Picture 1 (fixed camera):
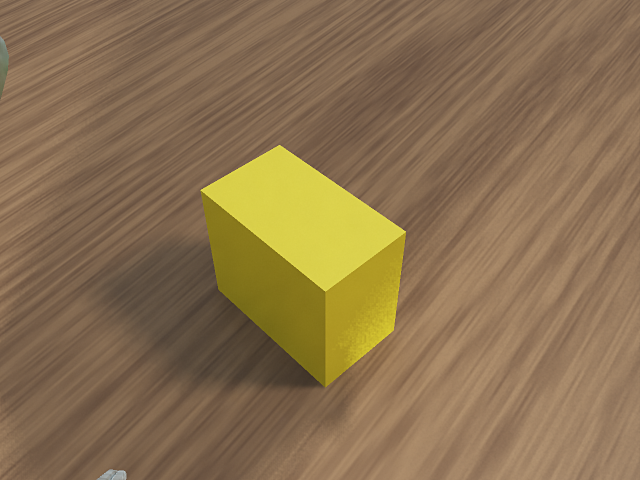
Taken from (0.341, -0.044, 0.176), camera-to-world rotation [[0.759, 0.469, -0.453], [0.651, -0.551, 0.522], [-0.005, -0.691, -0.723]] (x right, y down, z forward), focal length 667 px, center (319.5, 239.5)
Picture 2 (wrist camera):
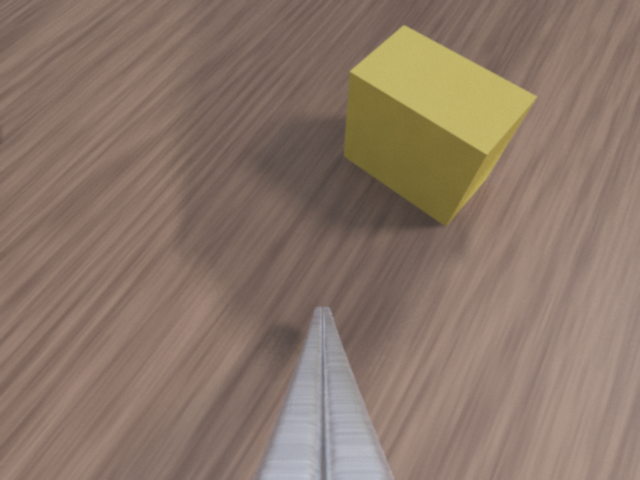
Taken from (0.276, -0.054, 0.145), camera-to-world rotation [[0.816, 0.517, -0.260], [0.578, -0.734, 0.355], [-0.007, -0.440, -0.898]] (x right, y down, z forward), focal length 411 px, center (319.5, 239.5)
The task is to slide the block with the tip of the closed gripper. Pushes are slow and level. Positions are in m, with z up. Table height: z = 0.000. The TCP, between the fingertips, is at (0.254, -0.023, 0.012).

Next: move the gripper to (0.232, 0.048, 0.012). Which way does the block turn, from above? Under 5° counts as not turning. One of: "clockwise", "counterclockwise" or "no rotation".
clockwise
